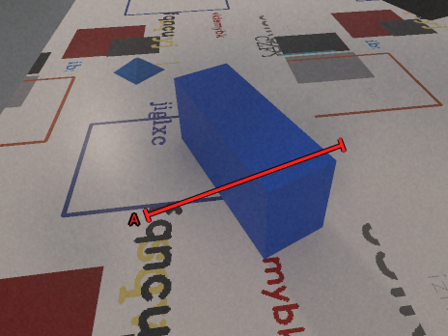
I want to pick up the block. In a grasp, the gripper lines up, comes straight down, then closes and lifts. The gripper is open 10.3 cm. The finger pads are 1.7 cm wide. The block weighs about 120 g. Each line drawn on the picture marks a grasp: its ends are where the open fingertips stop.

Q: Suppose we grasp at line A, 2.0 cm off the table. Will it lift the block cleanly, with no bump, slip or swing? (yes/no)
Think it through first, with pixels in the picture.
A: Open fingertips: [147, 215] and [341, 145]
Way in: clear.
The fingers overlap it by 2.4 cm from their tips.
Width at the pads: 3.3 cm
Once gripped, the pads press on it head-on.
Weight: about 120 g
Center of mass: [242, 147], 1.9 cm horizontally from the middle of where it's gripped
The pads can hold that.
Answer: yes
